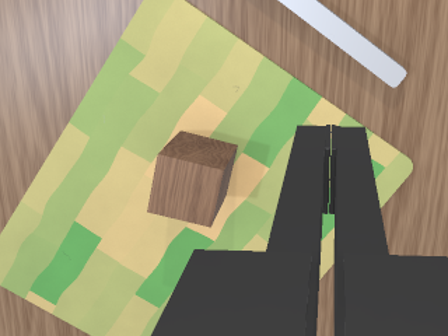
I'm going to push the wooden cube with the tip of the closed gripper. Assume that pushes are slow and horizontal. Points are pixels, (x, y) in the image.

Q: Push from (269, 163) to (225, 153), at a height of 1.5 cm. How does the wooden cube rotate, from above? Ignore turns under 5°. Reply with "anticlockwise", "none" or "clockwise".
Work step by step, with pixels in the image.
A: In the image, it goes mostly left.
The center of mass is at (194, 176).
The push's line passes above the center of mass.
Pushing left, above the center of mass, turns it counterclockwise.
Answer: anticlockwise
